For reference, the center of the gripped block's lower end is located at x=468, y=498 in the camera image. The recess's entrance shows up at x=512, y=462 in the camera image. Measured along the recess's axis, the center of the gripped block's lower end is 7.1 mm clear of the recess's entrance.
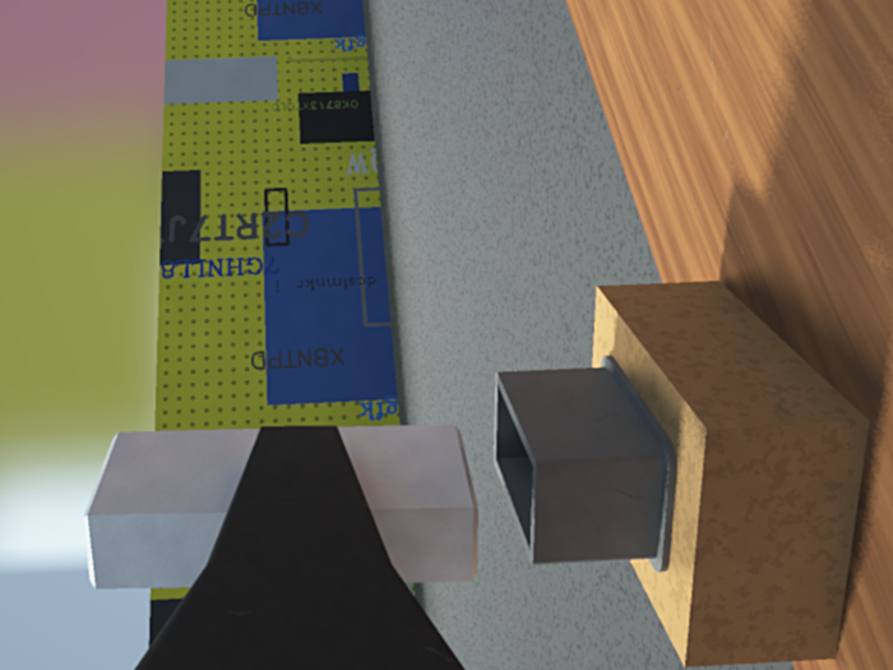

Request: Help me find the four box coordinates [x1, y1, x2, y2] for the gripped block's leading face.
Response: [459, 431, 478, 572]
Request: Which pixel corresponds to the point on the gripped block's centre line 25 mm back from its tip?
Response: x=323, y=501
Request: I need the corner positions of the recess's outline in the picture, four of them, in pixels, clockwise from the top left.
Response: x=497, y=383, x=533, y=466, x=530, y=550, x=495, y=458
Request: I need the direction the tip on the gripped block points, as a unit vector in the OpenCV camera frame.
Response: [1.00, -0.03, -0.02]
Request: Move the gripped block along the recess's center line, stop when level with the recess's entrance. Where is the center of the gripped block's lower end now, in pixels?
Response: x=509, y=496
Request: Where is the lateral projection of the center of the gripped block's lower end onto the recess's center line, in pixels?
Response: x=471, y=464
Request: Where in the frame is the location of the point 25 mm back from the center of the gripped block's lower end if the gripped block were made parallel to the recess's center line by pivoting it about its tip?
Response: x=323, y=505
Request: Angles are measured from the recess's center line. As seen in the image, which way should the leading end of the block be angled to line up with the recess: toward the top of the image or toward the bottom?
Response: top
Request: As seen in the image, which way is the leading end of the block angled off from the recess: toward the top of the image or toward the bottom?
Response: bottom
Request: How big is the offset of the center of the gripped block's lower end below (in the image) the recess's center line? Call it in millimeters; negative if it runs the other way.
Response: 5.5
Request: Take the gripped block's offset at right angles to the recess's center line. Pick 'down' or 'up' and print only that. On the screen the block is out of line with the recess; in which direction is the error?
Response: down
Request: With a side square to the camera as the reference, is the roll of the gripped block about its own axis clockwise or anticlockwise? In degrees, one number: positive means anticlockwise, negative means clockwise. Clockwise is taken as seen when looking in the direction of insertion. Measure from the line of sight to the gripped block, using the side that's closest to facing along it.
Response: -34
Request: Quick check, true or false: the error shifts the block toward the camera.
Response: False
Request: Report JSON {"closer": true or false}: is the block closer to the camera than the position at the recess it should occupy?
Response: {"closer": false}
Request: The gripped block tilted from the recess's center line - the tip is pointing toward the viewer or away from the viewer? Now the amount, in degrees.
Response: toward, 2 degrees
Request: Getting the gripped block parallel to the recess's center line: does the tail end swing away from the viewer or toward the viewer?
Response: toward
